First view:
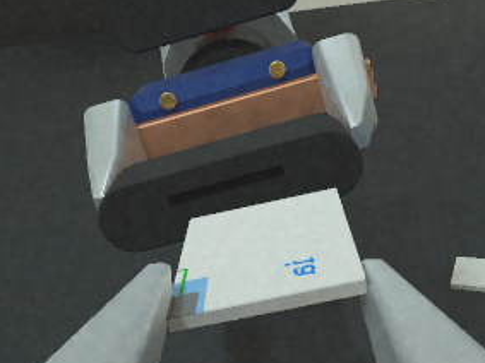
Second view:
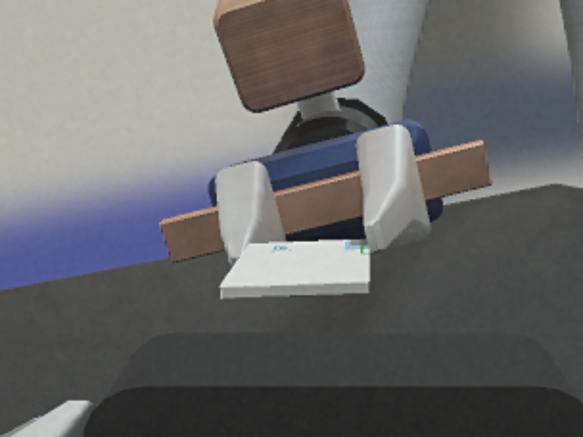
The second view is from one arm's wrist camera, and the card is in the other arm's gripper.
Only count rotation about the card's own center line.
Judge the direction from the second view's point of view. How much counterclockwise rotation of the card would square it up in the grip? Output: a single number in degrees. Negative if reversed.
12
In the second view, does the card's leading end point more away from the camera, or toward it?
toward
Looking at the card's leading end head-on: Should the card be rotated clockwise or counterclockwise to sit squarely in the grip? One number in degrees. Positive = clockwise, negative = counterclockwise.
-12
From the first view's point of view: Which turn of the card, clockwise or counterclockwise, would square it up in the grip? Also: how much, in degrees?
clockwise, 12°
